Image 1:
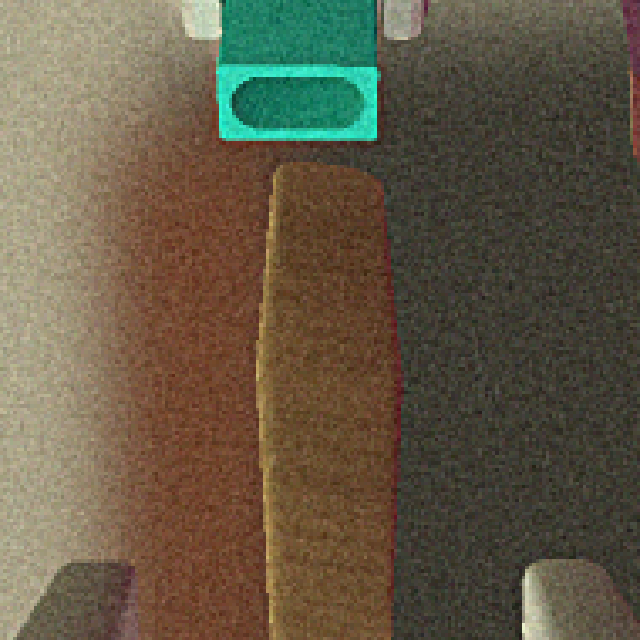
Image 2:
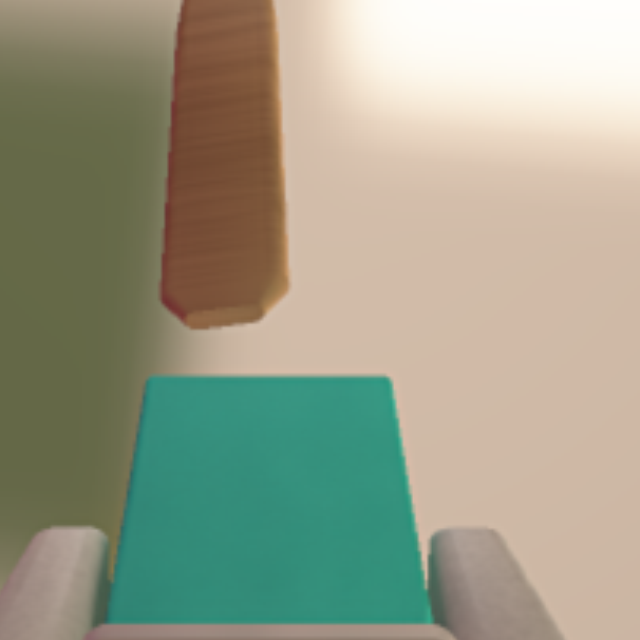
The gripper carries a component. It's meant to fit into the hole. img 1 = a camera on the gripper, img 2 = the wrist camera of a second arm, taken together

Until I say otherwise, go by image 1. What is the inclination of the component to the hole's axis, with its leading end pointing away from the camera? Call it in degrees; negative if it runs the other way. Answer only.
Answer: 18

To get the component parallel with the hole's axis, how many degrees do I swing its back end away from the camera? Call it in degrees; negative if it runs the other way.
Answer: 18

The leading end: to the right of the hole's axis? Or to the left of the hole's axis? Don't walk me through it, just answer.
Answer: Right

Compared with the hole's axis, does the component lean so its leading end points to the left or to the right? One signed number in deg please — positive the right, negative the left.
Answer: 0

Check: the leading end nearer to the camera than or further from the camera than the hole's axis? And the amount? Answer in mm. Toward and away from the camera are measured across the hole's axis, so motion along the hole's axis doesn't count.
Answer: 3 mm nearer

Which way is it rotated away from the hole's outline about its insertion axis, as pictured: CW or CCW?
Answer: CW

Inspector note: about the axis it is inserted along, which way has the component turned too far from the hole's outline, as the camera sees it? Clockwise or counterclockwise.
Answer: clockwise
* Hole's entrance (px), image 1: [297, 103]
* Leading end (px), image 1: [328, 174]
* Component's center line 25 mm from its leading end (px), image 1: [328, 247]
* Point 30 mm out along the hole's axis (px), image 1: [290, 239]
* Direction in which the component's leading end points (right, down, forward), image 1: [0.01, -0.29, 0.96]
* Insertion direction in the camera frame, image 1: [0.03, -0.57, 0.82]
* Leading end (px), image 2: [224, 317]
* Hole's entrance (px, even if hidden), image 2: [268, 438]
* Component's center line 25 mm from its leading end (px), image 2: [225, 171]
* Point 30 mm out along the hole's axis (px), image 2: [268, 298]
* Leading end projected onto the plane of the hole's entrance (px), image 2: [218, 412]
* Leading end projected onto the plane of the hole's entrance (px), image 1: [330, 88]

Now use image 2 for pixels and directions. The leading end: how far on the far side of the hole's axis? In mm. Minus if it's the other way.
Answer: -3

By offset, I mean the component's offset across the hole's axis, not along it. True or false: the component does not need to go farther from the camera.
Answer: False
